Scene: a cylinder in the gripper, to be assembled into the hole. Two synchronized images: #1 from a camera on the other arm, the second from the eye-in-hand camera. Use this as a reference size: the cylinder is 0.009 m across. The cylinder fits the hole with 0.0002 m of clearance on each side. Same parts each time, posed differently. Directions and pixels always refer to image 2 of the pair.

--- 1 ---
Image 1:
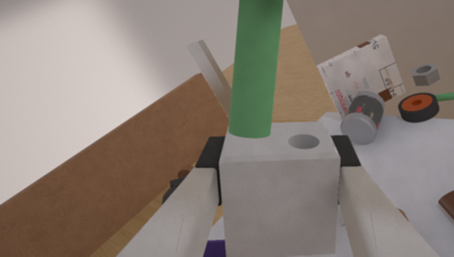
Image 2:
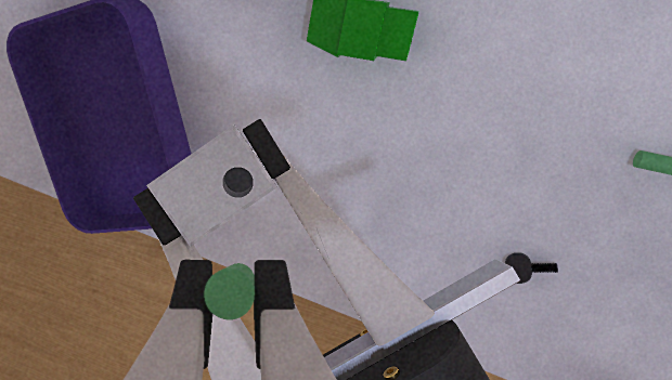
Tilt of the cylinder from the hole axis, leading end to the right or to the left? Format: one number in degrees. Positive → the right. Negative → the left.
1

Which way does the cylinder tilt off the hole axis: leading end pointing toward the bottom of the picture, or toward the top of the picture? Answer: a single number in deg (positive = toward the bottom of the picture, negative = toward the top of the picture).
13
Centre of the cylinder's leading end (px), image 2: (238, 279)
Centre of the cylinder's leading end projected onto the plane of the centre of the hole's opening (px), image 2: (239, 266)

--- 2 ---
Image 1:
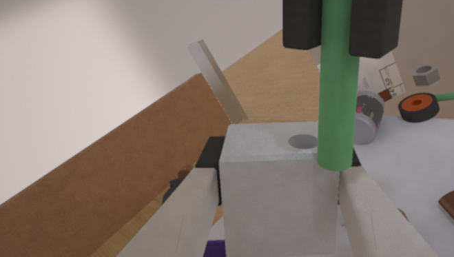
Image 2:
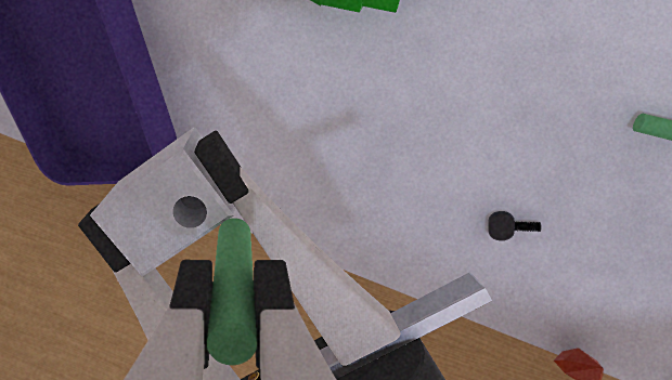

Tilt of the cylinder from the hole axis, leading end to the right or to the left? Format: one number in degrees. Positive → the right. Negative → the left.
0

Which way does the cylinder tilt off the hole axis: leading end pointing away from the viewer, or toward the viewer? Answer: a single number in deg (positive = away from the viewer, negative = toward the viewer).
0
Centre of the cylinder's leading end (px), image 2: (234, 233)
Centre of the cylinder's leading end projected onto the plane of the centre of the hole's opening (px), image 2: (234, 232)

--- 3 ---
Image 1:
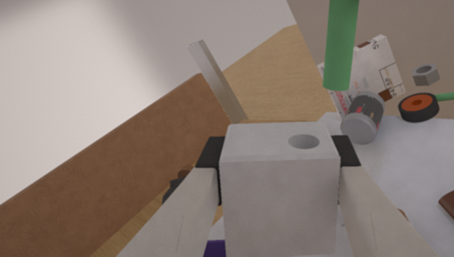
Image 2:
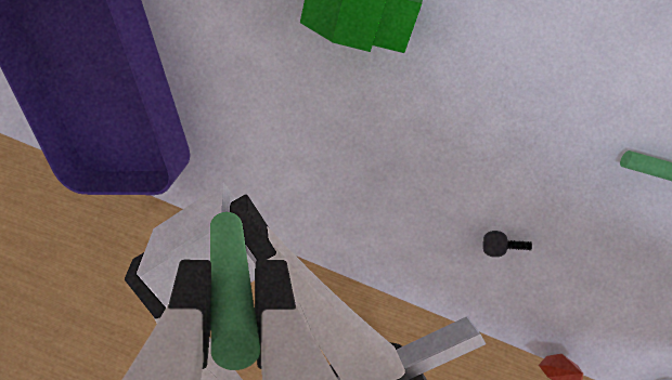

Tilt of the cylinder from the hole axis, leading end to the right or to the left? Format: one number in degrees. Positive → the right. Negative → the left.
-3

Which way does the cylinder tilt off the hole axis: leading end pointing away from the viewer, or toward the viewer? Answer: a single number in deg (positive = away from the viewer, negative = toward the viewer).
-1
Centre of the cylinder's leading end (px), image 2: (226, 226)
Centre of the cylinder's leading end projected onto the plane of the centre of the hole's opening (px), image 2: (227, 210)

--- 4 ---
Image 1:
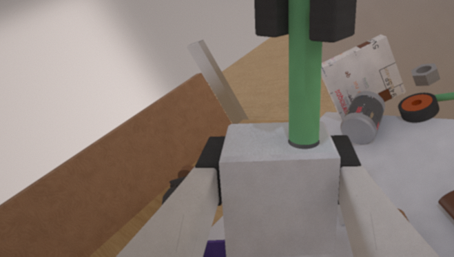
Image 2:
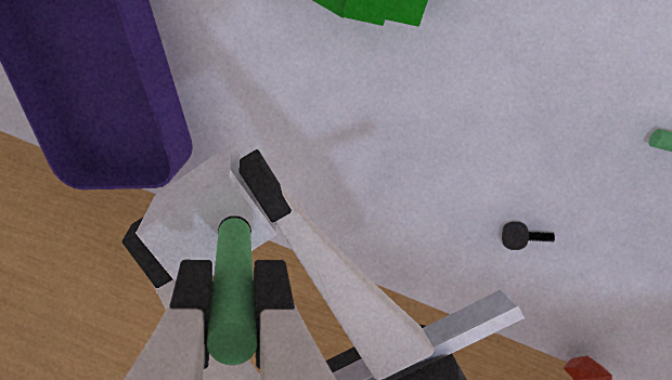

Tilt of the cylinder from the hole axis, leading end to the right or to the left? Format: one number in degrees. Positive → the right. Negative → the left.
0

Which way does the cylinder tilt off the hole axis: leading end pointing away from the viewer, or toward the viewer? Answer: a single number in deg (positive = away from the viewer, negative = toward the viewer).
0
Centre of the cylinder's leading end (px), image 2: (234, 233)
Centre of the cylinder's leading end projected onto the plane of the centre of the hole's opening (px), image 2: (234, 231)

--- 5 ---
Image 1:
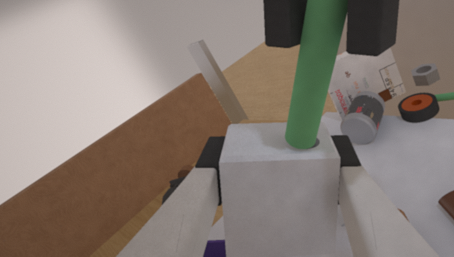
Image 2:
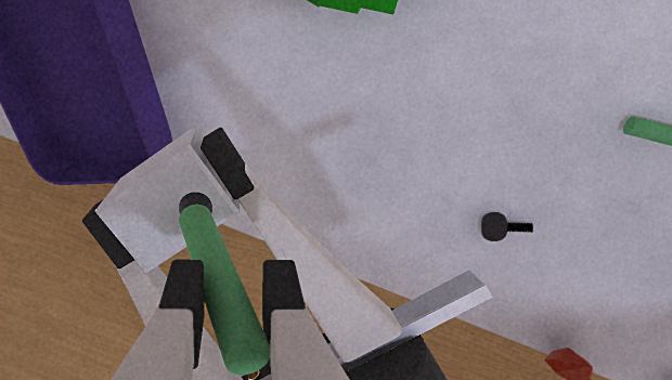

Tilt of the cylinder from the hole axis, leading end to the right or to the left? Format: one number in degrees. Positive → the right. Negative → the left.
-17

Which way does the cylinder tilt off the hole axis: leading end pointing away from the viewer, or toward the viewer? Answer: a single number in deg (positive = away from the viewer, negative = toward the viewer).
-7
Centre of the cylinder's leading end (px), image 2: (195, 218)
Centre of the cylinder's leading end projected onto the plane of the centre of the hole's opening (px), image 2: (195, 216)

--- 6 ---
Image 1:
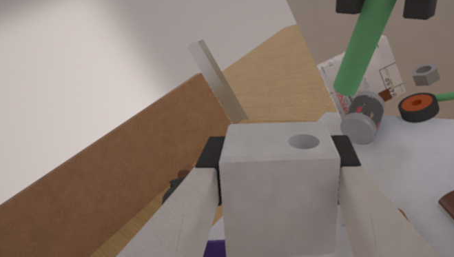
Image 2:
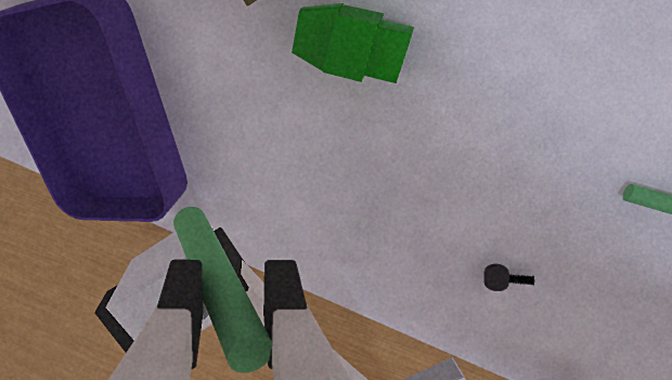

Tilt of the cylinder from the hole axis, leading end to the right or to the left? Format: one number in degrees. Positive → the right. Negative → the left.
-21

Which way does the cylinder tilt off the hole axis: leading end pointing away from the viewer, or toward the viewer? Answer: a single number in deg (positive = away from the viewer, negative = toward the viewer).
-3
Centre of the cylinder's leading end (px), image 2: (189, 221)
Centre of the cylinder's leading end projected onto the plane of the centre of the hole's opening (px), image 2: (193, 211)
